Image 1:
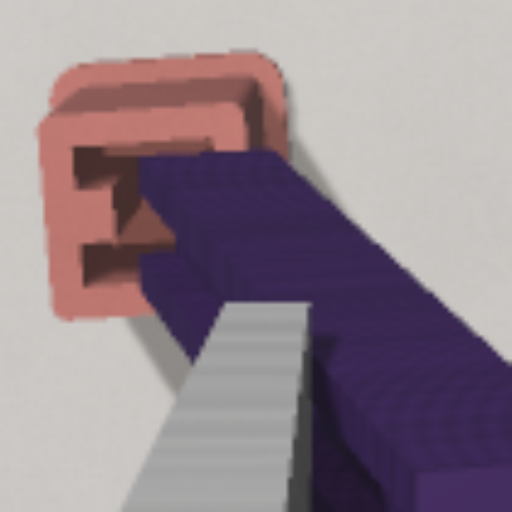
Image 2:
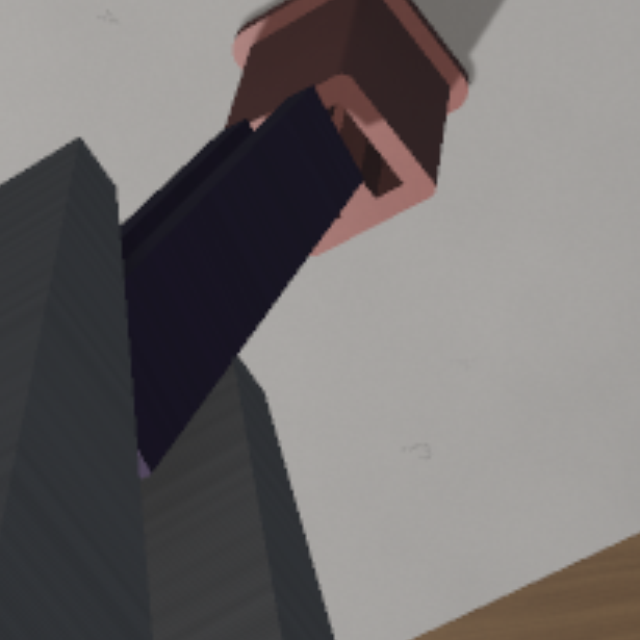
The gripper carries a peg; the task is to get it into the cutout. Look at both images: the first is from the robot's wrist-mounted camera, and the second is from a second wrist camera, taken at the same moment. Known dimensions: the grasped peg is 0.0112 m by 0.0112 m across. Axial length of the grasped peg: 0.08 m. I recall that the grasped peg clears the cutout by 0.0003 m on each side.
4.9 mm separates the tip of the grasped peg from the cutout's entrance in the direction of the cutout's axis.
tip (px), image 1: [205, 218]
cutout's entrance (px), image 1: [147, 212]
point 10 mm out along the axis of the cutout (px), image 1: [134, 232]
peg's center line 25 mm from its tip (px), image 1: [277, 298]
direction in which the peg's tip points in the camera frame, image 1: [-0.29, -0.15, 0.94]
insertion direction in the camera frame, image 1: [0.00, -0.07, 1.00]
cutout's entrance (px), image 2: [326, 167]
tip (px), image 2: [292, 154]
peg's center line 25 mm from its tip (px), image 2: [235, 219]
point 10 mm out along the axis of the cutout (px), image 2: [314, 218]
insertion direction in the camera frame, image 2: [0.21, -0.45, 0.87]
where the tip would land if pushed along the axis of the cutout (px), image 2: [298, 130]
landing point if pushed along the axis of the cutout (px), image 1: [210, 209]
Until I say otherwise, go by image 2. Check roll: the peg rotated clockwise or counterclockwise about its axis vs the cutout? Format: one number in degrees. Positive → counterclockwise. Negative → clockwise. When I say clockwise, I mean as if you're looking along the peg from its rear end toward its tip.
-4
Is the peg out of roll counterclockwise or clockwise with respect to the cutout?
clockwise
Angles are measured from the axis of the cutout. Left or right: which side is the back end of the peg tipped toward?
Left
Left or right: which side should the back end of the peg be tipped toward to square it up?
Right
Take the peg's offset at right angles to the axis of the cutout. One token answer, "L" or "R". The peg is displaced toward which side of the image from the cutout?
L
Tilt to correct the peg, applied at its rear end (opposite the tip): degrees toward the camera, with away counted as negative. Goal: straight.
-16°
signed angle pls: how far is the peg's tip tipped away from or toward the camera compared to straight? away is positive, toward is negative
+16°
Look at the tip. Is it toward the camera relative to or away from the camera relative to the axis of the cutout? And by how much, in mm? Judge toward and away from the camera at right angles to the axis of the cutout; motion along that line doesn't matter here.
3.7 mm toward
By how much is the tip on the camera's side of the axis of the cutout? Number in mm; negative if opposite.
3.7
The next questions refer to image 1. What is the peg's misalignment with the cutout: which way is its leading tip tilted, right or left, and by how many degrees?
Left, 17 degrees
